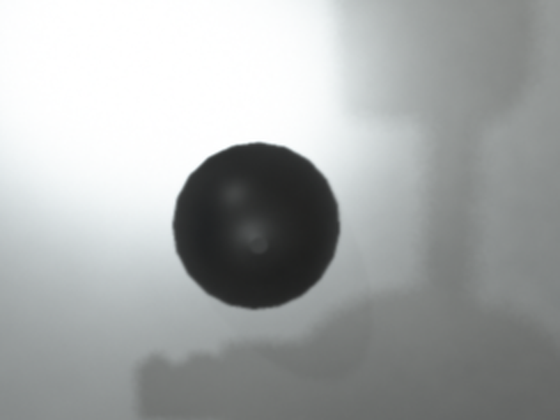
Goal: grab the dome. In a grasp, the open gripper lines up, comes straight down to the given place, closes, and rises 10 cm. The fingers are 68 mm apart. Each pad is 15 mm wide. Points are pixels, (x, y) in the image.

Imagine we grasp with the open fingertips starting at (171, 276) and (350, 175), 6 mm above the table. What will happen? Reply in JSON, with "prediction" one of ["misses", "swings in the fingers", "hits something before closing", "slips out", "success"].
{"prediction": "success"}
